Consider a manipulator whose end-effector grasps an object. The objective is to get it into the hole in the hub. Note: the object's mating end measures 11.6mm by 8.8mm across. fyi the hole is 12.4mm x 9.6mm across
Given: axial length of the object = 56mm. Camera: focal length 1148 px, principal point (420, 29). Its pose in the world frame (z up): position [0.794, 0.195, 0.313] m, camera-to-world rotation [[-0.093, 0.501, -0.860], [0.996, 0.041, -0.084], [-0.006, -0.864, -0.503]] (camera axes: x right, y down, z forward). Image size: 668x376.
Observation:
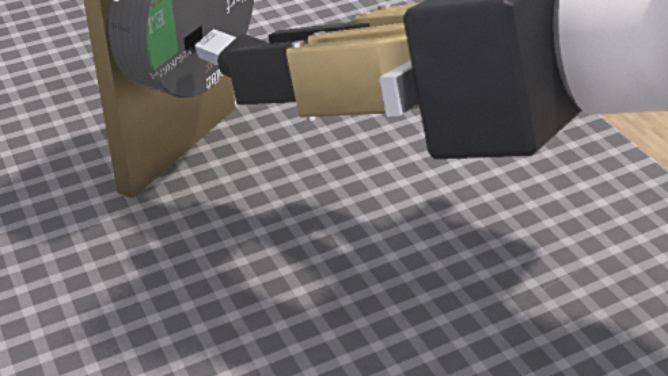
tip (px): (205, 43)
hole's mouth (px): (193, 39)
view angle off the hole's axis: 56 deg
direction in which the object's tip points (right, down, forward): [-0.83, -0.28, 0.49]
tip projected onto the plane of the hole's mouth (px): (193, 39)
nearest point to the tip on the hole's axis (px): (205, 42)
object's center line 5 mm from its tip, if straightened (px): (215, 45)

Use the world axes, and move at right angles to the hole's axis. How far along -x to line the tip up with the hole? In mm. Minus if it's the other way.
0.0

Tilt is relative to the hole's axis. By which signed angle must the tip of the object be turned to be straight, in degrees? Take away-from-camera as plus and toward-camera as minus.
-6°

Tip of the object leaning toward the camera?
No

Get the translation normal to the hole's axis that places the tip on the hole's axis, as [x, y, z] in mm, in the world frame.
[0.0, 0.0, 0.2]

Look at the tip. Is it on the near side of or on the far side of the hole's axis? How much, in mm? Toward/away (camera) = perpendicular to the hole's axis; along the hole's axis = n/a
far side, 0.1 mm

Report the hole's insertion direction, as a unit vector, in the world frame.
[-0.37, -0.93, 0.00]

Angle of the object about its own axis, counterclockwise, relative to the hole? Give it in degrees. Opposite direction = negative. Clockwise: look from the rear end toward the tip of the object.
+11
